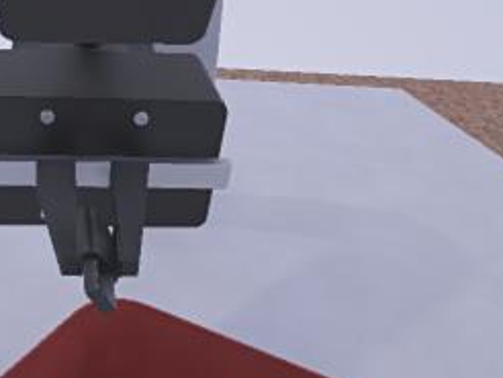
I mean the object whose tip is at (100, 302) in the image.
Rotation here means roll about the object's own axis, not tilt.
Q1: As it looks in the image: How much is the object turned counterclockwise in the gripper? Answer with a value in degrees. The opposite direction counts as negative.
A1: 30
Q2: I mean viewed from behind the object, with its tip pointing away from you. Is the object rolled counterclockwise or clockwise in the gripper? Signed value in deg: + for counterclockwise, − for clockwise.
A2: -30
